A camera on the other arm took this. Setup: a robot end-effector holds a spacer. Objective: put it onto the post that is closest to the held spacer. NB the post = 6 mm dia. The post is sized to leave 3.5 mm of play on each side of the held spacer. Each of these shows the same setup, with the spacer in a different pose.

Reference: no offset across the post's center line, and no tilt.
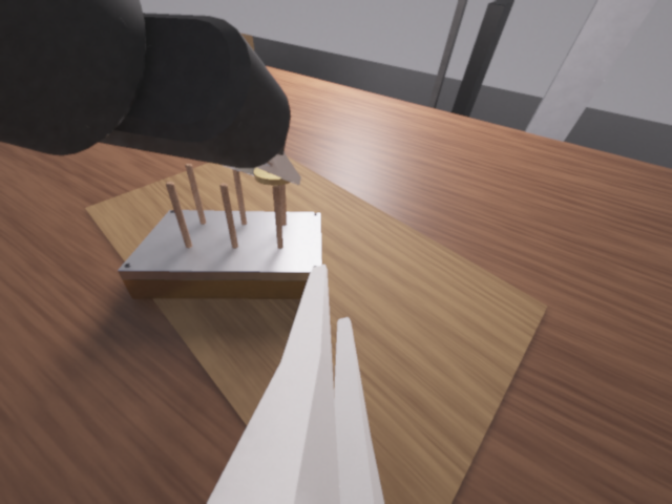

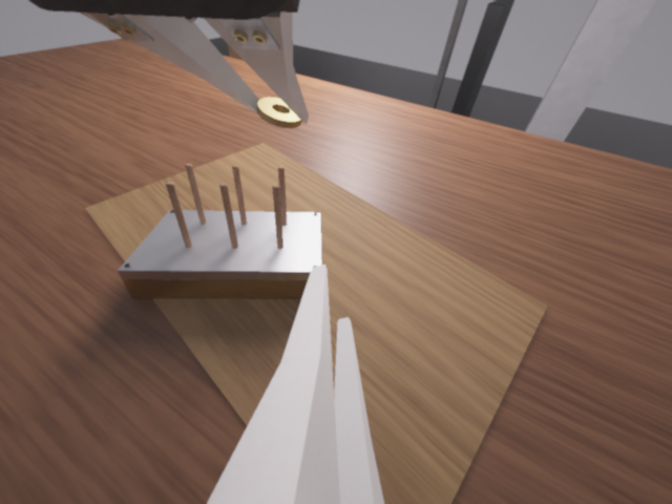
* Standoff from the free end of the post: 50.3 mm

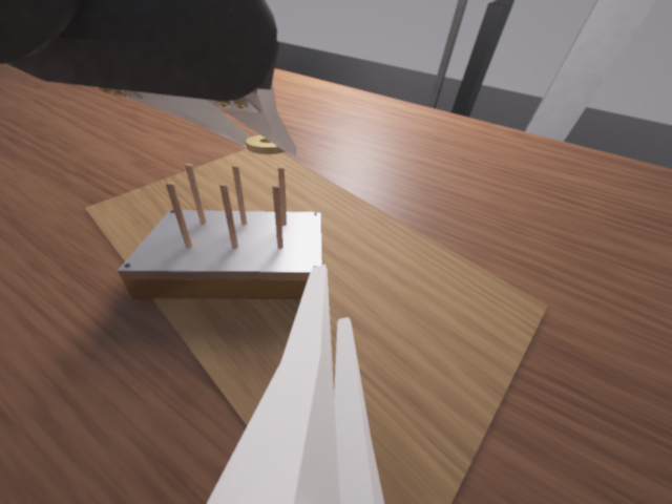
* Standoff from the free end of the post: 29.3 mm

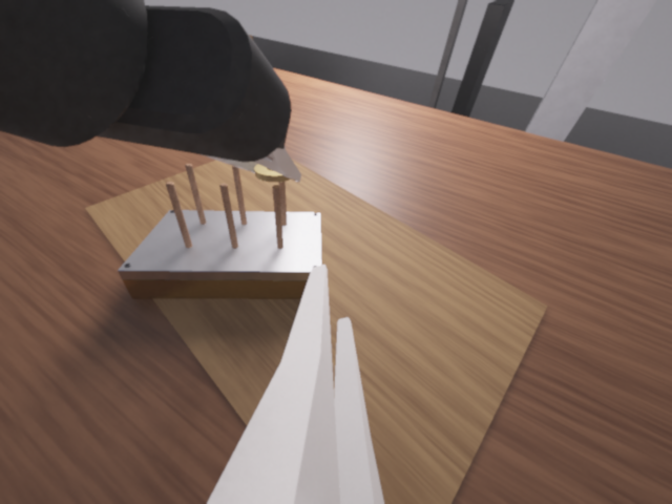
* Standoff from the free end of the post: 8.4 mm

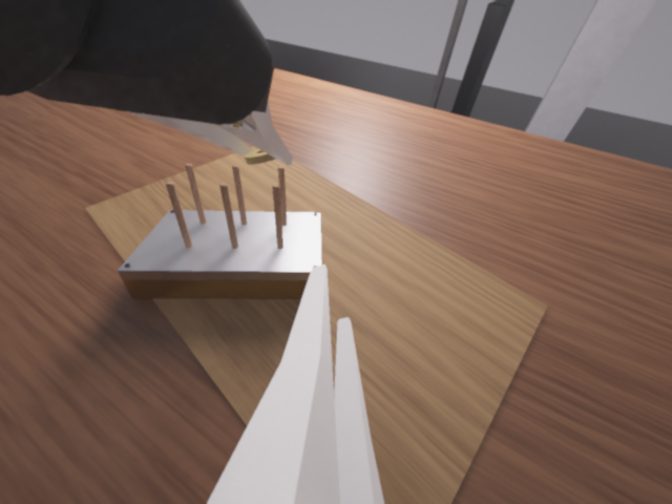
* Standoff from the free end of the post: 22.2 mm

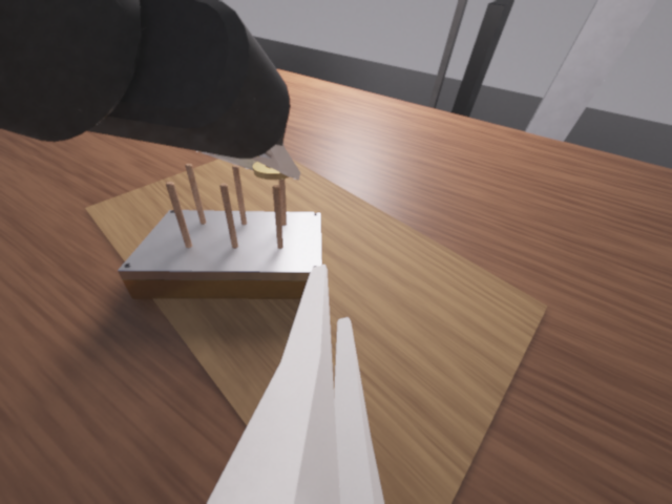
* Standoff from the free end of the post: 10.9 mm
